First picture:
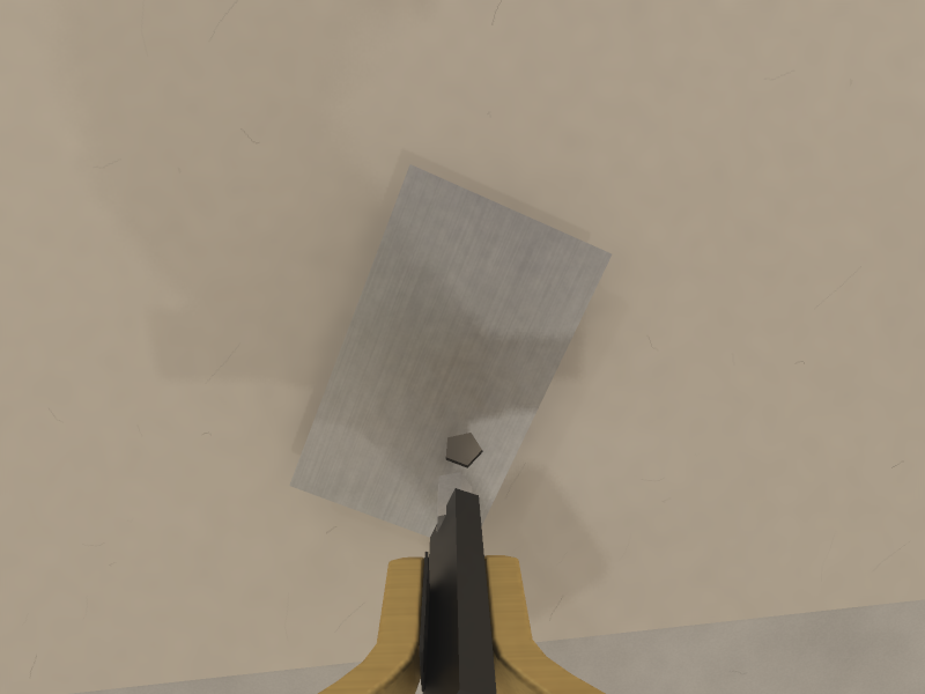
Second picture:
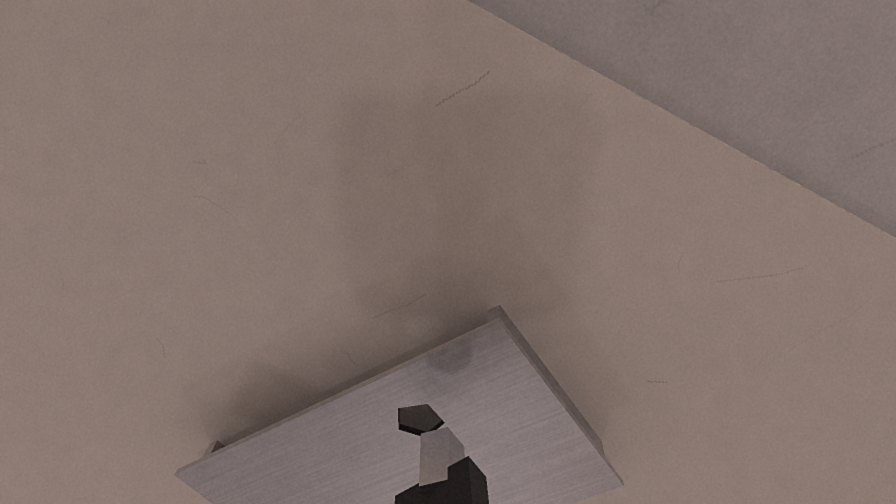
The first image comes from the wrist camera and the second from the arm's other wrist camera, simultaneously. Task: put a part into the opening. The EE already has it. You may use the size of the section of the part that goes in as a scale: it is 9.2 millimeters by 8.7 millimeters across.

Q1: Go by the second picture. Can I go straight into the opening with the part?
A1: No. Swing the part's back end 4° to the left and 10° away from the viewer, pivoting on its leading end. Shift the part 5 mm to the left and 4 mm away from the viewer. Then slide it straight in.
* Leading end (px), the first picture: (453, 484)
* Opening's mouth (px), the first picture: (463, 450)
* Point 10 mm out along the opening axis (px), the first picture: (463, 467)
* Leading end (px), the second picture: (440, 444)
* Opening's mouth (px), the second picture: (419, 420)
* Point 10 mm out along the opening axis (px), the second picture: (413, 458)
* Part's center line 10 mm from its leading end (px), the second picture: (440, 481)
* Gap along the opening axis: 9 mm
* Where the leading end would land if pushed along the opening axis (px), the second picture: (443, 411)
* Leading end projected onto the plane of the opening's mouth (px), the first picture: (453, 468)
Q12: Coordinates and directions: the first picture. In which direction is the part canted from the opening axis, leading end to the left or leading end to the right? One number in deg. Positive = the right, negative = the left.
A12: -1
